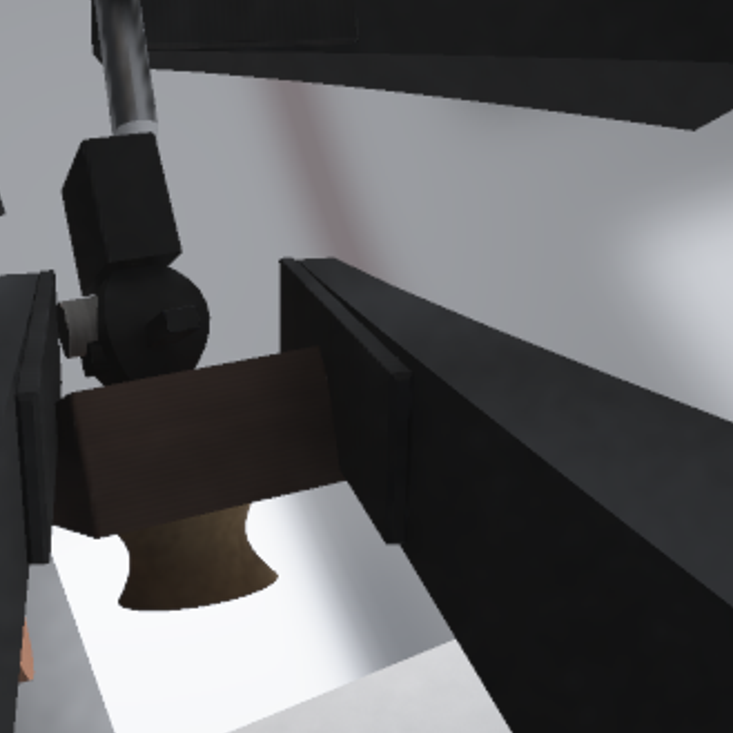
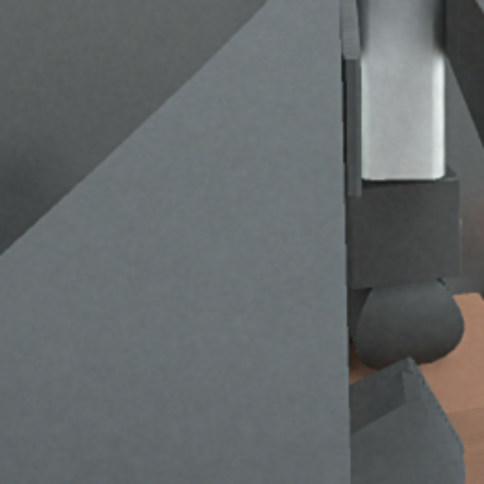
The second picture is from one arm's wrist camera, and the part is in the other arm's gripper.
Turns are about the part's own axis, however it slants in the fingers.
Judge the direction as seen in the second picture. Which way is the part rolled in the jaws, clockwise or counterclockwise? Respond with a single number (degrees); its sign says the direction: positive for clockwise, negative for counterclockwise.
-11
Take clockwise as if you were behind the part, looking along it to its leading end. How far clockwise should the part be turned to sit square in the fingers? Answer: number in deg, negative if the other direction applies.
-11
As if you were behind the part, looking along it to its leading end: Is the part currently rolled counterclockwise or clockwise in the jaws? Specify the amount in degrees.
clockwise, 11°
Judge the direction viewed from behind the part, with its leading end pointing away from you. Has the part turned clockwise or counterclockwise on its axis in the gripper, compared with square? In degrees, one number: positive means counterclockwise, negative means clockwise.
-11
